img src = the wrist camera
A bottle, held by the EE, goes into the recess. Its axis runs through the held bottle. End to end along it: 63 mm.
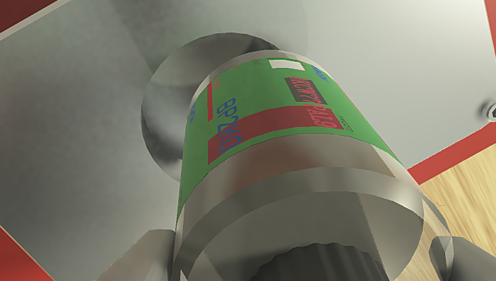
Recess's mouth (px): [227, 118]
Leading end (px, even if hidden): [264, 123]
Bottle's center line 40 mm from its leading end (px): [298, 236]
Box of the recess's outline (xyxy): [141, 33, 307, 192]
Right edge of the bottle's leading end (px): [333, 123]
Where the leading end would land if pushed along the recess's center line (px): [258, 114]
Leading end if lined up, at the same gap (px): [232, 127]
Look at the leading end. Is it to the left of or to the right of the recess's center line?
Right
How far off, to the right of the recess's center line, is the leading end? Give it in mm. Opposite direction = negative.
8.4
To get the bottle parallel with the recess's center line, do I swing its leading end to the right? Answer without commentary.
No
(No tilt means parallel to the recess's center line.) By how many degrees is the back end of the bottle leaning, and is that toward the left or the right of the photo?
8°, toward the left.
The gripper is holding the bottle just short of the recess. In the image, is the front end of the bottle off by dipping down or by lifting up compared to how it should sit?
up
